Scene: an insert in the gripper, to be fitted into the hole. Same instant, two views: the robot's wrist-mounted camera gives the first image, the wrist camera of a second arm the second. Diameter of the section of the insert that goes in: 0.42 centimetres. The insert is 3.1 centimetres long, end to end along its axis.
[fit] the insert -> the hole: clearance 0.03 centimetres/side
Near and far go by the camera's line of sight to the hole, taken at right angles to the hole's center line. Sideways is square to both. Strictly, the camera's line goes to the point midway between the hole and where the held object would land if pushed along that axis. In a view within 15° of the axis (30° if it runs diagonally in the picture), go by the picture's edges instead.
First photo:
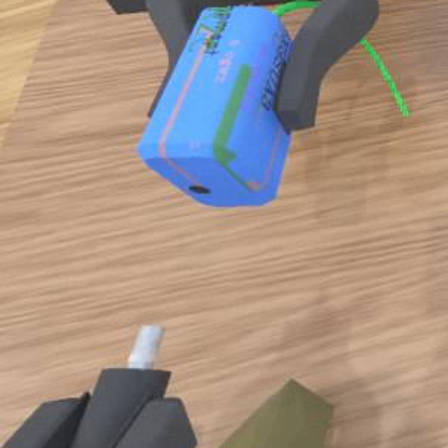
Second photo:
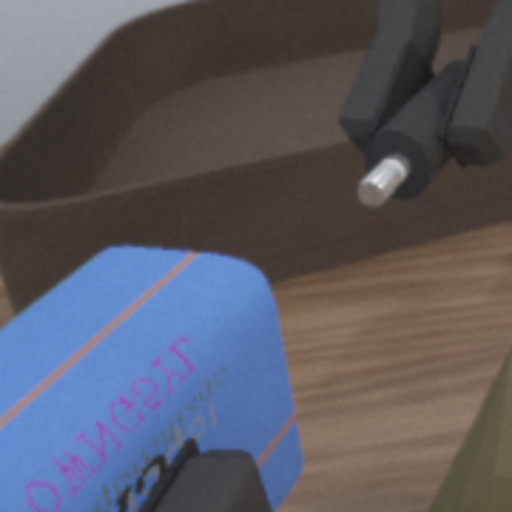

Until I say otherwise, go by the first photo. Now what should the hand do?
Shift the insert 0.7 mm left and 4.6 mm farther from the camera. Then slide it straight in.
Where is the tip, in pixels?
(153, 327)
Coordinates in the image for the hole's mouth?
(199, 190)
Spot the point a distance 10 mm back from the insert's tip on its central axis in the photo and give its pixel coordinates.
(131, 388)
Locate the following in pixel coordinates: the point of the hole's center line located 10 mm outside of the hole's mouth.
(184, 231)
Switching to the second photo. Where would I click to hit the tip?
(370, 194)
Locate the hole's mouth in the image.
(250, 384)
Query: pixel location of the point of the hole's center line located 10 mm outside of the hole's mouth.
(307, 318)
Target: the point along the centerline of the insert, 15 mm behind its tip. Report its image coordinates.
(422, 138)
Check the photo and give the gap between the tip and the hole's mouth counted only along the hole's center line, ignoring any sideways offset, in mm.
30.0
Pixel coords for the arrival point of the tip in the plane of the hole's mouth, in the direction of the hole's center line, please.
(218, 356)
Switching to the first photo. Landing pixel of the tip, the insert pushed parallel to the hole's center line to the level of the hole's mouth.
(205, 183)
